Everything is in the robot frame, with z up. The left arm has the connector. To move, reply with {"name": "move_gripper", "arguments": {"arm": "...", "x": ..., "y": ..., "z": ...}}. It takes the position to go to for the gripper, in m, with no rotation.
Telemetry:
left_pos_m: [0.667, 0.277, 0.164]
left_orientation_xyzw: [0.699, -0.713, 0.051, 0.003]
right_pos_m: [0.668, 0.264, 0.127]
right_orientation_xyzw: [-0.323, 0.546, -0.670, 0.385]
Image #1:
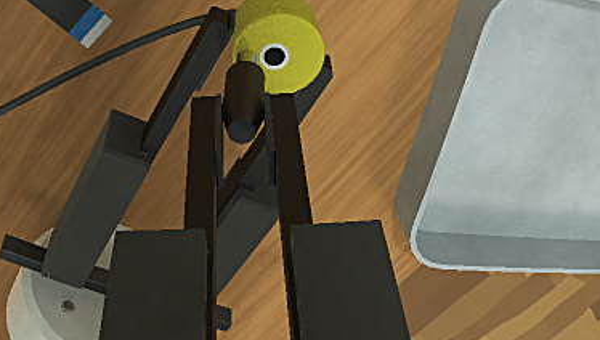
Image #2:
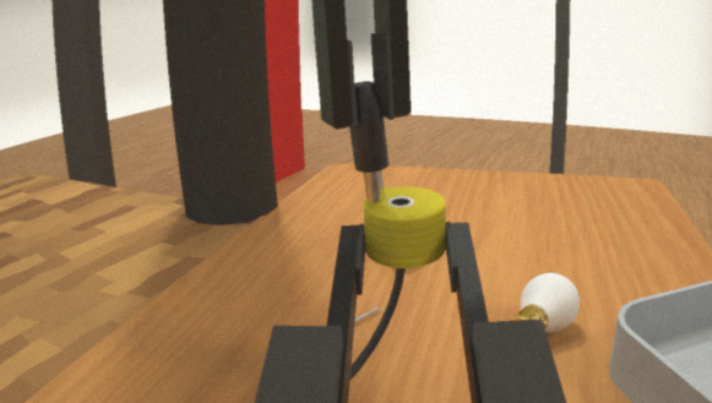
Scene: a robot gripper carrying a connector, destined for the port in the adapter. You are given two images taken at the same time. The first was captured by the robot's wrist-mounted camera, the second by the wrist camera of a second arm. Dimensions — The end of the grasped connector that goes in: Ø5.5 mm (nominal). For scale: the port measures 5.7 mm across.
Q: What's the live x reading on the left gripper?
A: 0.667

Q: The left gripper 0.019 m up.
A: {"name": "move_gripper", "arguments": {"arm": "left", "x": 0.667, "y": 0.277, "z": 0.183}}
